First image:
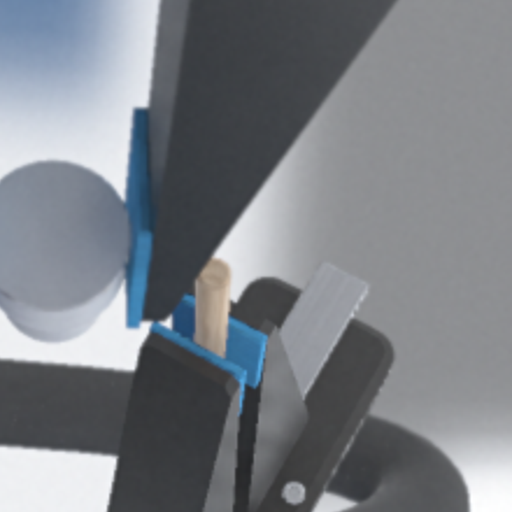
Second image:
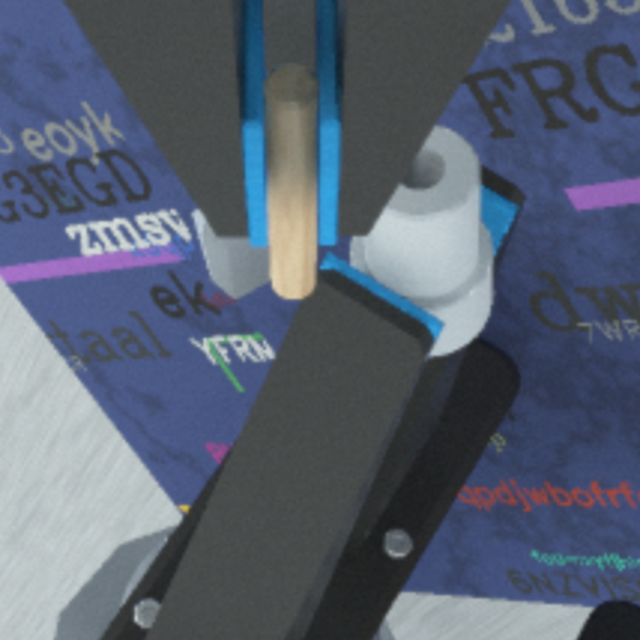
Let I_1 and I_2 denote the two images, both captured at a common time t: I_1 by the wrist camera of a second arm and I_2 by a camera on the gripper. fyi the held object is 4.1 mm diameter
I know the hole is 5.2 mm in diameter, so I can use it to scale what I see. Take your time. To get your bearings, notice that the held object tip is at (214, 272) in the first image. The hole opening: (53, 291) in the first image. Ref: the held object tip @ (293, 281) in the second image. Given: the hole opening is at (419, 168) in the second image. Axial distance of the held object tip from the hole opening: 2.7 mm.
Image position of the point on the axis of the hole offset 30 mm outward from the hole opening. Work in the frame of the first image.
(53, 342)
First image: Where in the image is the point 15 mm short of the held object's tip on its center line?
(211, 317)
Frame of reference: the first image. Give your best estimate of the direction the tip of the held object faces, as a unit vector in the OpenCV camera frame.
[-0.09, -0.36, -0.93]
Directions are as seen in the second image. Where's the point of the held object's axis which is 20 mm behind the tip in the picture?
(292, 181)
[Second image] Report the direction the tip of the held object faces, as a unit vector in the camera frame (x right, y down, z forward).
[0.01, 0.45, 0.89]
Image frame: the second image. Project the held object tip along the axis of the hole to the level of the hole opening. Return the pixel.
(295, 296)
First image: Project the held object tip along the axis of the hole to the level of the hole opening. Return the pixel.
(216, 266)
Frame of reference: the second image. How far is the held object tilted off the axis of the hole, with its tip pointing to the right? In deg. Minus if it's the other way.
-4
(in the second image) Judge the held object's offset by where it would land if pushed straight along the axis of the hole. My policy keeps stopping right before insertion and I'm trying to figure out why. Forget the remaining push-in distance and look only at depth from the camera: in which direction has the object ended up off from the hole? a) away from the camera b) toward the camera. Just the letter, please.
b
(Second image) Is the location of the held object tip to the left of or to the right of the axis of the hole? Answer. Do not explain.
left
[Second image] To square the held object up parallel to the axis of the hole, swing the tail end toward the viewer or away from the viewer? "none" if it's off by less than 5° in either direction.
away
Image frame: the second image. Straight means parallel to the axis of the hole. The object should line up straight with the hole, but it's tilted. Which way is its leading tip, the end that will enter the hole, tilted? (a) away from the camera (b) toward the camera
a
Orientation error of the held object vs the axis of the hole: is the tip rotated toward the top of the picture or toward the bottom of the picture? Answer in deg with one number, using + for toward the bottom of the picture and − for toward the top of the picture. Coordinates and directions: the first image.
-8
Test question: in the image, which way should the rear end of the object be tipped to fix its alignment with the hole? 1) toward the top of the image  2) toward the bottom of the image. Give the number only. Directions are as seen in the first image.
1
